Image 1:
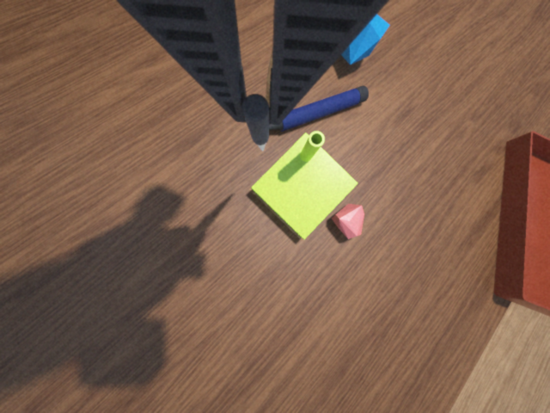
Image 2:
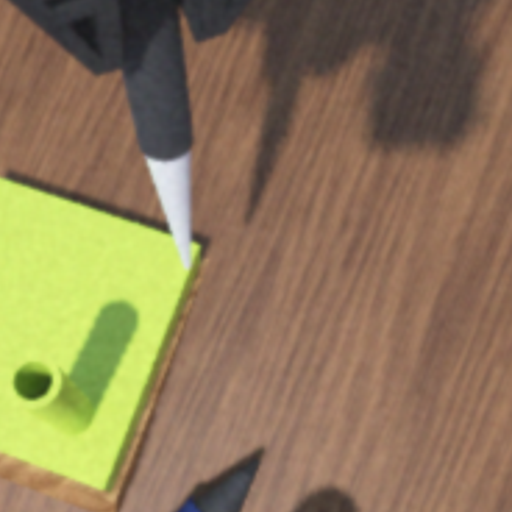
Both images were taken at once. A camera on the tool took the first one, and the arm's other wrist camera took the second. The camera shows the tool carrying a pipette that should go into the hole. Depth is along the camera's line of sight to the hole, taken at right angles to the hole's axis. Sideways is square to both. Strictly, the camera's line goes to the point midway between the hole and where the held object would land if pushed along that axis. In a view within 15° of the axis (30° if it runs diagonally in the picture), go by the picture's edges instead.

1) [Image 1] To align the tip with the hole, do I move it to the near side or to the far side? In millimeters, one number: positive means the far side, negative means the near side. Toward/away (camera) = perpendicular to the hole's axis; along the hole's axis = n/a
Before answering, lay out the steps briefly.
Image 1: tip at [262, 149], hole at [316, 138]
Image 2: tip at [187, 265], hole at [32, 381]
Let g be the gap along the axis, d the offset away from image 1's camera, and s the offset to the right in image 1
s ≈ -37.6 mm
In image 1 it looks -27.8 mm out along the axis: 0.39 g + 0.89 d + 0.24 s = -27.8
In image 2 it looks -9.0 mm out along the axis: 0.31 g - 0.68 d + 0.66 s = -9.0
Solving: g = 2.4 mm, d = -22.2 mm
Answer: 22.2
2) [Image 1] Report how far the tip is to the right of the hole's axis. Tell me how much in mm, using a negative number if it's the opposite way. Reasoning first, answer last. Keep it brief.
Tip at [262, 149], hole at [316, 138]
Gap along the axis ≈ 2.5 mm
Pushed straight in, it lands at [262, 150]
Its miss has a component of 47.9 px left
Scale that way ≈ 1.28 px/mm
Offset = 47.9 / 1.28 = 37.4 mm
Answer: -37.4
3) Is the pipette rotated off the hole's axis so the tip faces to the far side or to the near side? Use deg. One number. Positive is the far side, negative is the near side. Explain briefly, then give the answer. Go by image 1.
Tip at [262, 149]
50 mm back along its center line: [260, 134]
If it were straight, that would be at [260, 122]
The difference has a component of 11.8 px to the near side
At about 1.81 px/mm, that's 11.8 / 1.81 = 6.5 mm
Its back end leans asin(6.5 / 50) = 7° that way, so its tip points to the far side
Answer: 7
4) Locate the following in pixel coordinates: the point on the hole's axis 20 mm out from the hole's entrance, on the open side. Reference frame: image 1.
[323, 128]
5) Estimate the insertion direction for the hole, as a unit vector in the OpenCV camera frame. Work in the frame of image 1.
[-0.03, 0.04, 1.00]
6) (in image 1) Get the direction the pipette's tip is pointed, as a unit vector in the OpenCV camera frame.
[-0.03, -0.09, 1.00]
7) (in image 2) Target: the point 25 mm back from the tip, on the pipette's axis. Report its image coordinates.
[177, 206]
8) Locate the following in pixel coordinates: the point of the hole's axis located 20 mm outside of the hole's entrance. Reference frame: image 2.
[8, 360]
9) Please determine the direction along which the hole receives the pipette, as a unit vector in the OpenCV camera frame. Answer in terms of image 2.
[0.01, 0.27, 0.96]
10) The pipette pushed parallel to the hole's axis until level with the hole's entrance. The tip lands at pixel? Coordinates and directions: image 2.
[187, 268]
